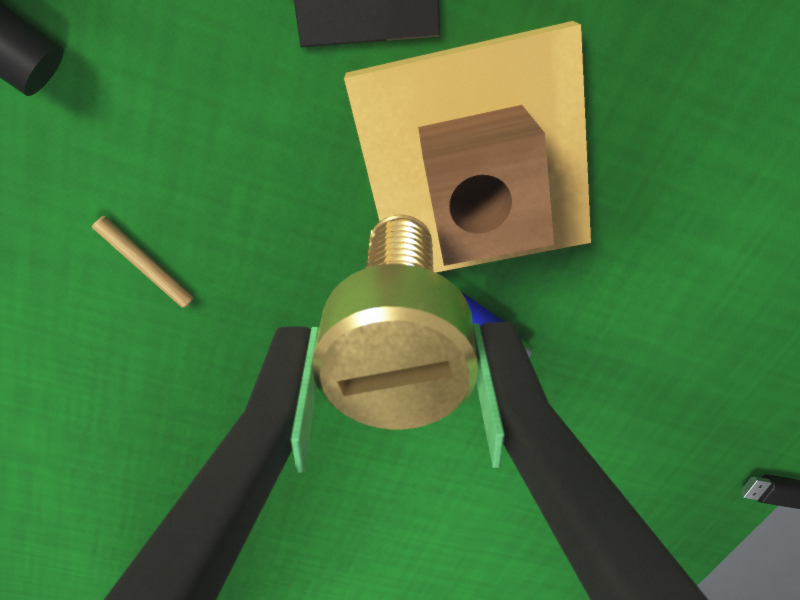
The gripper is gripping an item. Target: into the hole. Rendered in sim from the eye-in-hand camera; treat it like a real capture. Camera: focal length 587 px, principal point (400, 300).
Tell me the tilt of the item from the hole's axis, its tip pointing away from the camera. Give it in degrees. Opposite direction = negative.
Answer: -4.5
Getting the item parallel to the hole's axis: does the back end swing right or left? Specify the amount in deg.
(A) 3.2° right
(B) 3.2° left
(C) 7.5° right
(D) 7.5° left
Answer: A
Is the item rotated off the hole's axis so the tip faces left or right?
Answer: Right
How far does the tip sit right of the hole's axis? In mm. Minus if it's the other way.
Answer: -26.7
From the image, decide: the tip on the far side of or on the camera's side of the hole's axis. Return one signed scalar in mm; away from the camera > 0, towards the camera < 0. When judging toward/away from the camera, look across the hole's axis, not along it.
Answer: 1.5
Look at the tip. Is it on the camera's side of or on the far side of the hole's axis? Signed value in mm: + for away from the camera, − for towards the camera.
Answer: 1.5
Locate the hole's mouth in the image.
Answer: (480, 204)
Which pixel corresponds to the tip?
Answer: (401, 241)
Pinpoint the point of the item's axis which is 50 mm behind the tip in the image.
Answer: (396, 347)
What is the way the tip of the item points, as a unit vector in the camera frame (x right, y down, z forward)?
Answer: [0.03, -0.59, 0.80]
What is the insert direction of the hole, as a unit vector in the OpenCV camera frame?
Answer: [-0.01, -0.52, 0.85]
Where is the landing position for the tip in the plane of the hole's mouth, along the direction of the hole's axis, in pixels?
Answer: (400, 224)
